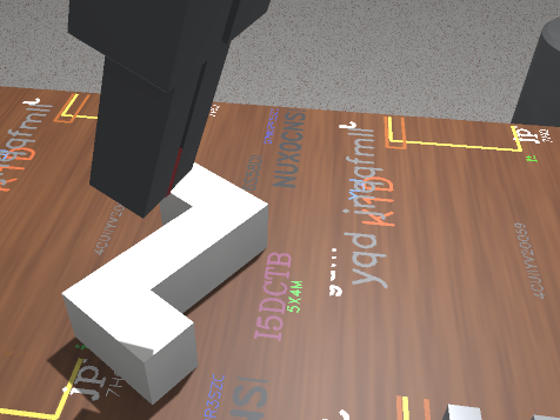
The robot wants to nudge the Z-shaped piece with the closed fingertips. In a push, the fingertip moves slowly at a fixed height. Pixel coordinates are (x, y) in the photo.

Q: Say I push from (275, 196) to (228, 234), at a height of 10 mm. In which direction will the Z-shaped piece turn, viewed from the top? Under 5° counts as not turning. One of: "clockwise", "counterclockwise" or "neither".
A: neither
